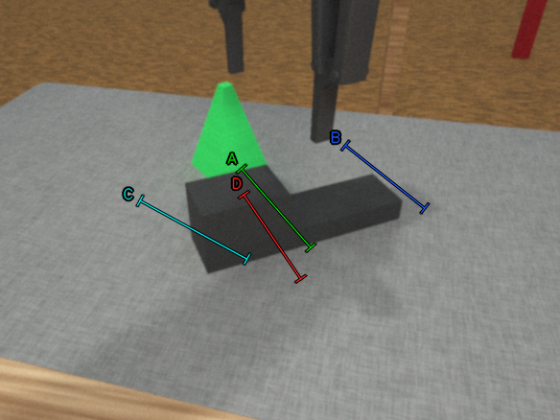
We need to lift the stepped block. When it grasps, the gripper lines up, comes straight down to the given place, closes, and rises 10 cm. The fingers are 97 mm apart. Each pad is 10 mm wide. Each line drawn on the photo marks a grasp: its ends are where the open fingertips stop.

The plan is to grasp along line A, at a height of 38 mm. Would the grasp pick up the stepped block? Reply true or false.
true
